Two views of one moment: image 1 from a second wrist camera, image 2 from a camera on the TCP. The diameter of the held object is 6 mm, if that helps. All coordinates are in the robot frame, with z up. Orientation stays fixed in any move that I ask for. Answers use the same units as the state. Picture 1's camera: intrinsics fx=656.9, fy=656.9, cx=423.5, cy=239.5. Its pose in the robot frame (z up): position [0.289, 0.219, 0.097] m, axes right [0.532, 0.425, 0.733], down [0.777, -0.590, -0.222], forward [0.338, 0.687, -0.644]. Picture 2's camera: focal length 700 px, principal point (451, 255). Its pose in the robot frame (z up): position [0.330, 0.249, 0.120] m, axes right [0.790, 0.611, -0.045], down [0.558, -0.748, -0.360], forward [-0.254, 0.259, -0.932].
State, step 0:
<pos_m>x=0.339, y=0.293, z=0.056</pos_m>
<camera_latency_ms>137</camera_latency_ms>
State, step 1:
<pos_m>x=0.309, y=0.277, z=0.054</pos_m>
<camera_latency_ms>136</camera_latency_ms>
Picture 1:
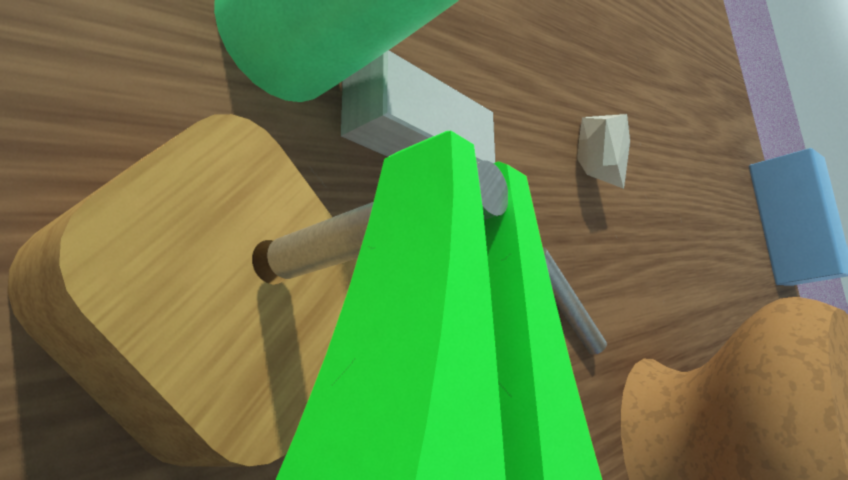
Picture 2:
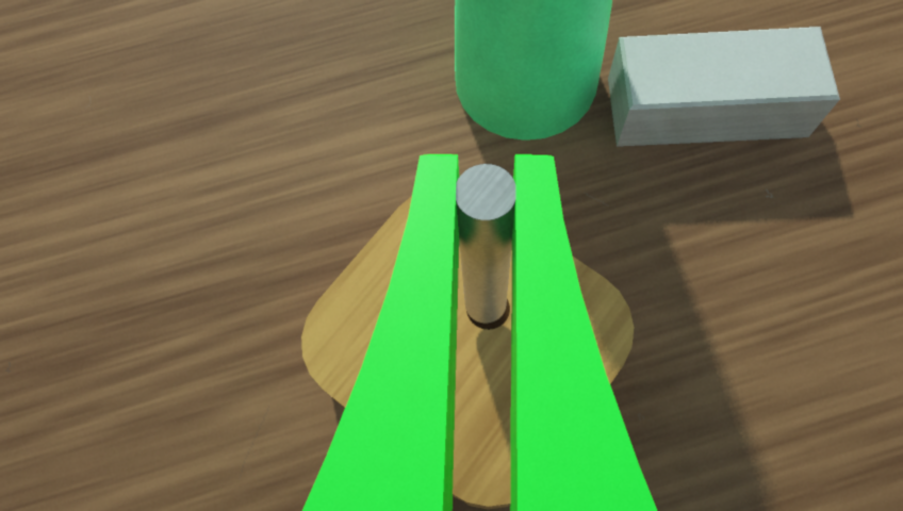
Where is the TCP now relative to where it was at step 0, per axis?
x=-0.030, y=-0.016, z=-0.002
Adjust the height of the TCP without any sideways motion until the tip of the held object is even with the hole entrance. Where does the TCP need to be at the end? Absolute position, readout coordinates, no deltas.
x=0.309, y=0.277, z=0.050
